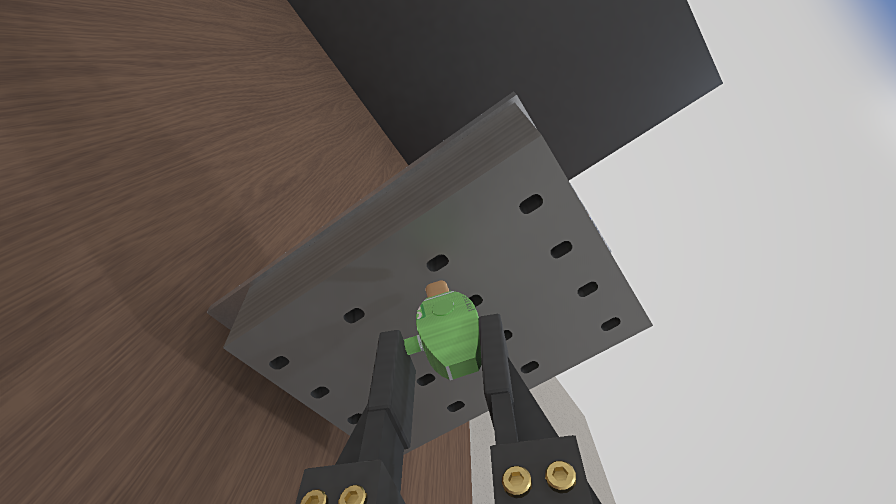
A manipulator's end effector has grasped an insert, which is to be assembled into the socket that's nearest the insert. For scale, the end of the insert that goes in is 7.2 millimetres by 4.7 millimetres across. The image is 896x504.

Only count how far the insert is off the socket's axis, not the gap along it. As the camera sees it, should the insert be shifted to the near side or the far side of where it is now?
the near side
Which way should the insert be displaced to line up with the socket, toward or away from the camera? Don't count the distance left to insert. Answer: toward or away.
toward
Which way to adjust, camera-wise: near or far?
Near.
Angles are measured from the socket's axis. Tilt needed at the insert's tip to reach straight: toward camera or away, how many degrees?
Toward, 2°
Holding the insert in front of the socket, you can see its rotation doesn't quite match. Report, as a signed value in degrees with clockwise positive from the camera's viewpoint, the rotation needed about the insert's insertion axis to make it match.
-22 degrees
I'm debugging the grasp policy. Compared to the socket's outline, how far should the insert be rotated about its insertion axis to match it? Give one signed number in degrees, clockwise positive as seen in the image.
-22°
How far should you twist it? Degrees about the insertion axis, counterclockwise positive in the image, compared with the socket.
+22
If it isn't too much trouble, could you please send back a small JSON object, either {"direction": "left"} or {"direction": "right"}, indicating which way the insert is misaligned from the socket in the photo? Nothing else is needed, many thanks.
{"direction": "left"}
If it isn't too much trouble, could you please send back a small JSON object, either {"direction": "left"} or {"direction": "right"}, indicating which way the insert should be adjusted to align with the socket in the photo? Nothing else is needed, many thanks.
{"direction": "right"}
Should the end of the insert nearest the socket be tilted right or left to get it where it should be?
right
